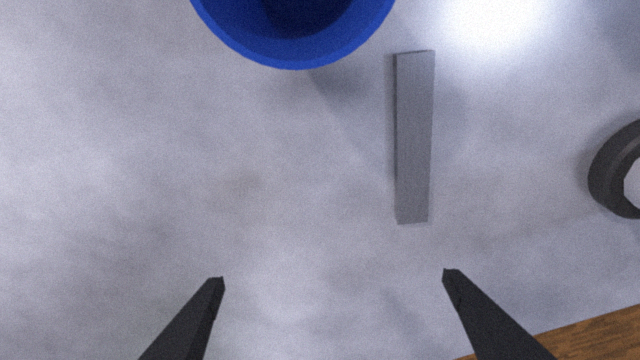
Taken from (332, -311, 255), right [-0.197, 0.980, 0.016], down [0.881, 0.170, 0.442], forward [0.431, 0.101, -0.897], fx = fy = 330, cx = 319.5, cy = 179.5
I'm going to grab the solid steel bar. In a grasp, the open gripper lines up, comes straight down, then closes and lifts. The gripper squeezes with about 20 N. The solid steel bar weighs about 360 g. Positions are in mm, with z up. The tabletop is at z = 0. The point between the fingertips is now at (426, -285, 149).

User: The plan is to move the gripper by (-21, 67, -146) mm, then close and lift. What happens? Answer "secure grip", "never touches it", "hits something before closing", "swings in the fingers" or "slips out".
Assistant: secure grip
